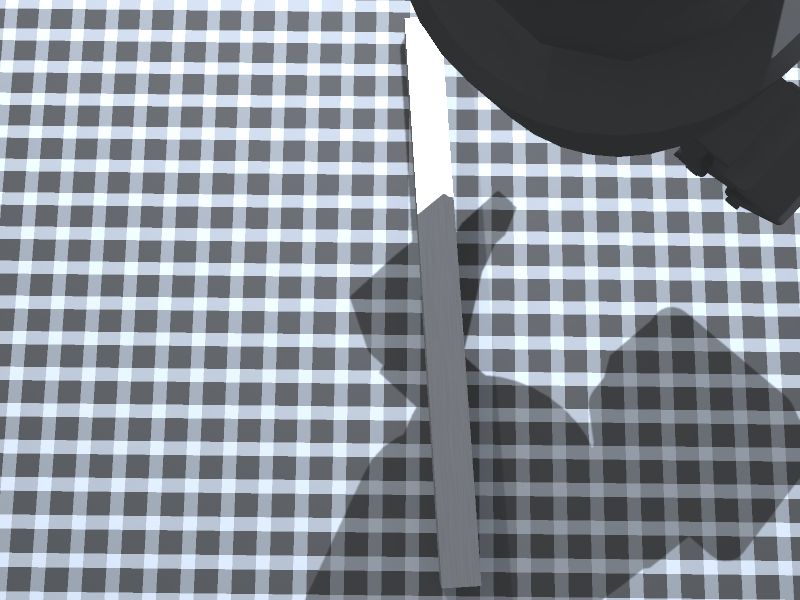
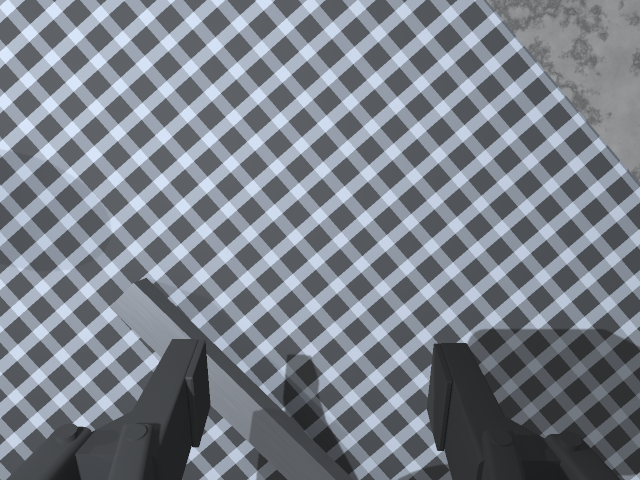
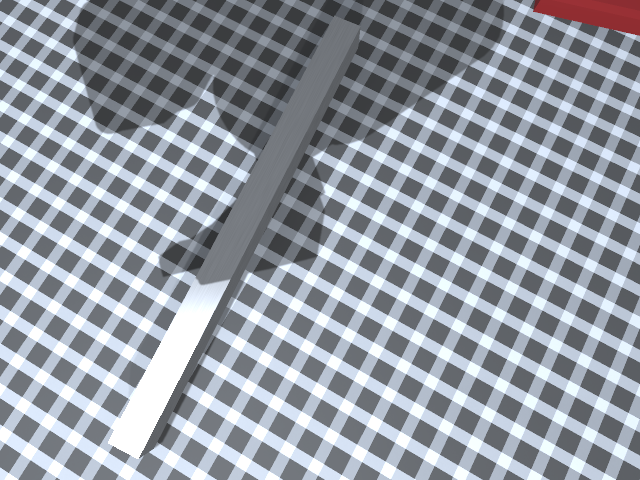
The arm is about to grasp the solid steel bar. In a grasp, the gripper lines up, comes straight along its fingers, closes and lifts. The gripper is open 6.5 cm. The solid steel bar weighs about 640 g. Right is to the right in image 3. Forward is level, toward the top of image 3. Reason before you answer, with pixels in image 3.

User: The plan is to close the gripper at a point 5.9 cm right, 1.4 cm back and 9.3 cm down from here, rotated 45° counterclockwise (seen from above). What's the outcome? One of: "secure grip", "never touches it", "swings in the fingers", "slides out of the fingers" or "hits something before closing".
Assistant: Open fingertips: [144, 254] and [261, 315]
Their height above the table: 2.9 cm
Way in: clear.
Between the pads: nothing. They close 0.5 cm short of it.
Answer: never touches it
